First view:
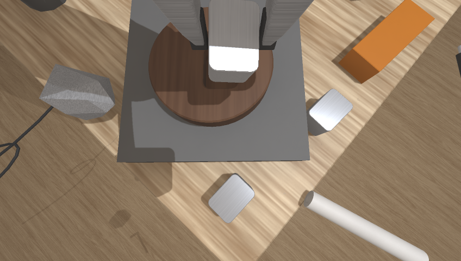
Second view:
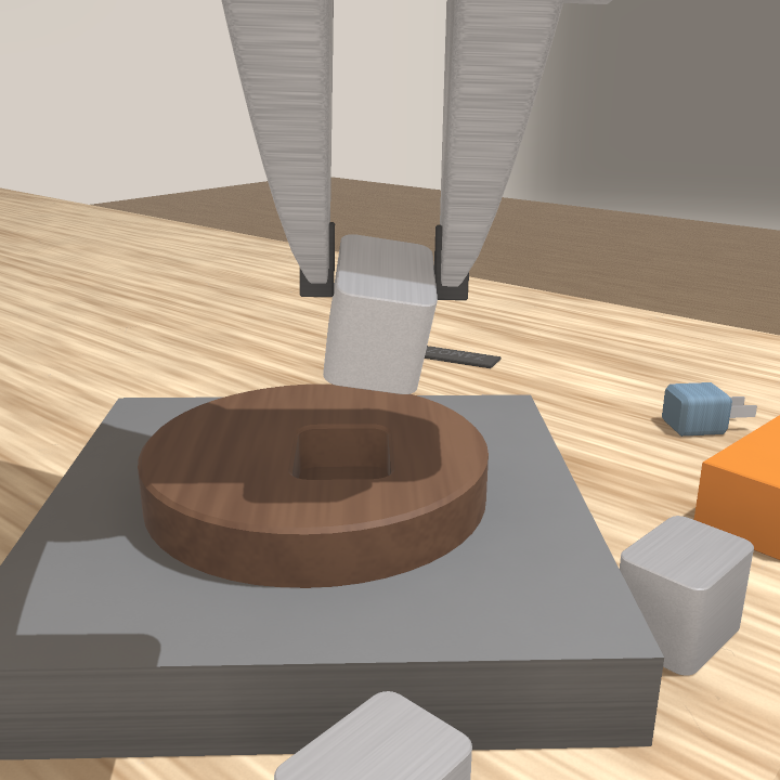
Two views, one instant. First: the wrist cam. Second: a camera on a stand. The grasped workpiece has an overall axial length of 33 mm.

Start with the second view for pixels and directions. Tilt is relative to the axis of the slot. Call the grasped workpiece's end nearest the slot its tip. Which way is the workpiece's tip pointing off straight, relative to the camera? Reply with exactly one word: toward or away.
away
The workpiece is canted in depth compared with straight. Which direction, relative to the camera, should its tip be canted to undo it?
Toward the camera
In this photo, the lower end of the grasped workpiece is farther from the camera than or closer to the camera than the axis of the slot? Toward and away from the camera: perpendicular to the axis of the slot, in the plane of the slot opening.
Closer
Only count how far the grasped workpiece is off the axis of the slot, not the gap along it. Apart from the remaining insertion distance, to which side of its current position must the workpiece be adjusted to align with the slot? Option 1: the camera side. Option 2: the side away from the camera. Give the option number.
2
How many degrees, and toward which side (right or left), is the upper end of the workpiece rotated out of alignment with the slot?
9° to the right
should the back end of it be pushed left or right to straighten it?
left
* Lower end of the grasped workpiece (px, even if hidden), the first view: (228, 55)
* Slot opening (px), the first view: (220, 66)
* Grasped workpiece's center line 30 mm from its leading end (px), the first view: (233, 37)
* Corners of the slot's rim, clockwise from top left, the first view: (203, 46), (237, 45), (237, 87), (202, 88)
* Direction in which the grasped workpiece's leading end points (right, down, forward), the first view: [-0.13, -0.09, 0.99]
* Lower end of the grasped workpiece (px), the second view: (371, 355)
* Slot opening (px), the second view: (342, 449)
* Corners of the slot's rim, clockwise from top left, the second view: (299, 425), (387, 425), (391, 477), (290, 478)
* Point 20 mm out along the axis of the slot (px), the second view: (341, 398)
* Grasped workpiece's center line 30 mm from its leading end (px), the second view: (385, 275)
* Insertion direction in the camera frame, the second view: [0.00, 0.93, 0.36]
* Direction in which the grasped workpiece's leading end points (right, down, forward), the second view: [-0.17, 0.81, 0.57]
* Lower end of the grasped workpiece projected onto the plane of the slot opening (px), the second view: (371, 467)
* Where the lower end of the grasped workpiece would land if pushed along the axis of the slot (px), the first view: (230, 79)
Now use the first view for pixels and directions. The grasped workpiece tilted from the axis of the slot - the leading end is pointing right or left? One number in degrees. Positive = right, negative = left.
-7
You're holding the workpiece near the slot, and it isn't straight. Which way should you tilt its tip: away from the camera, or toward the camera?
toward
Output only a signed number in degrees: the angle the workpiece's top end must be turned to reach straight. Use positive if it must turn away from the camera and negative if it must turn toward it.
15
